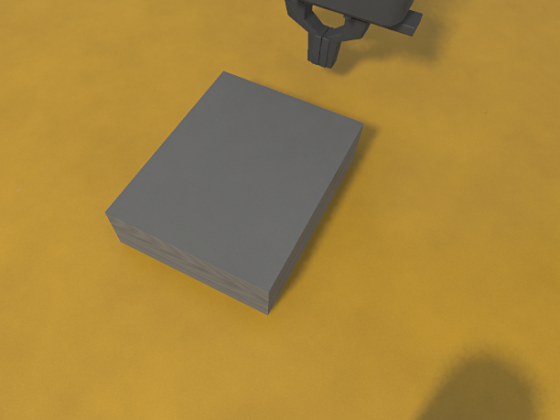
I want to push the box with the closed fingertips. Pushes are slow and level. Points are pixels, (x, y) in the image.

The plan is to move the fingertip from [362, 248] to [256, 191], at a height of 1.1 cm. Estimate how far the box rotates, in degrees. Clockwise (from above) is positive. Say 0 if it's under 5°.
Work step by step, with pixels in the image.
In the image, it goes mostly left.
The center of mass is at [243, 181]. Projected to the push's height, it's at [243, 186].
The push's line passes through the center of mass.
Pushing left, through the center of mass, slides it with almost no turn.
Answer: 0
